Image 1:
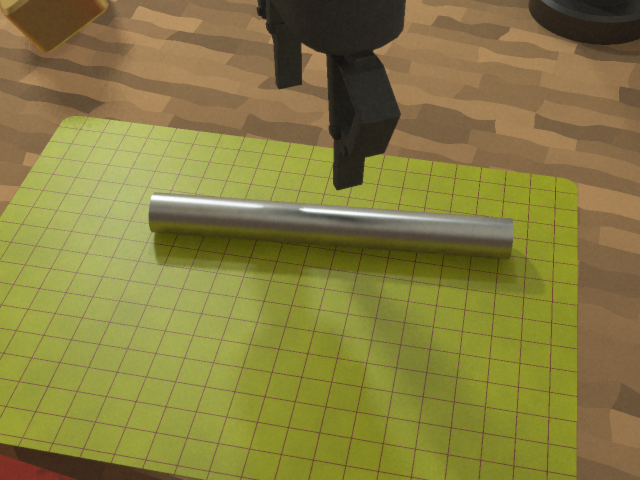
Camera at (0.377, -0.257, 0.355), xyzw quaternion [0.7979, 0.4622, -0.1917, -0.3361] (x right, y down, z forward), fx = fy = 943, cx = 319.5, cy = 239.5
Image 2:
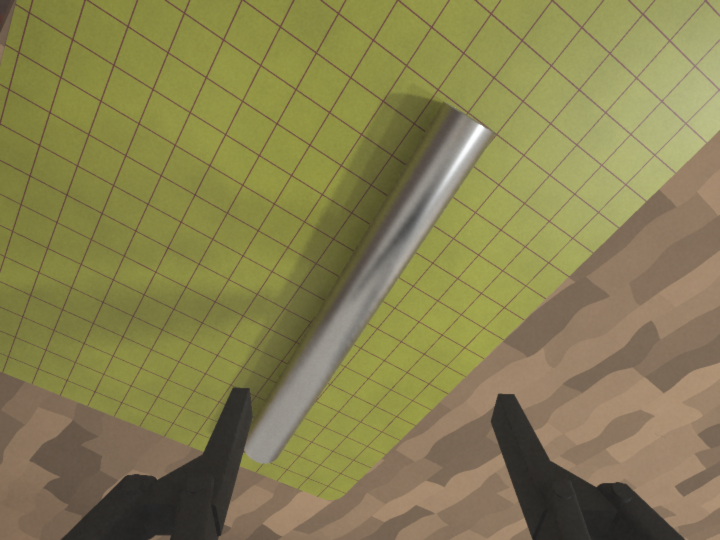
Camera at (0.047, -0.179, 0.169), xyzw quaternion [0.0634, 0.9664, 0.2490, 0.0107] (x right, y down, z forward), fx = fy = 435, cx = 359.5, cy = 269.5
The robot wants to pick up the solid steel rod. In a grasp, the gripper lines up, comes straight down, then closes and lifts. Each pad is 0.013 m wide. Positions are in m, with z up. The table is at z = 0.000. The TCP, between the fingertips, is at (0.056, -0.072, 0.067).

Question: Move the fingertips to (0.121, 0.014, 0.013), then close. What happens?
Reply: It slips out as the fingers close.

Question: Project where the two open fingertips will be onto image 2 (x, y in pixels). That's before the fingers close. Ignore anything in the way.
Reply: (191, 455) and (339, 458)

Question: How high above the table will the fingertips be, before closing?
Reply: 0.013 m

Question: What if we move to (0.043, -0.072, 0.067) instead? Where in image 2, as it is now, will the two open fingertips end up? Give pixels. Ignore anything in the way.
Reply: (288, 399) and (531, 404)

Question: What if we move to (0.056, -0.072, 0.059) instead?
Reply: (256, 385) and (487, 390)
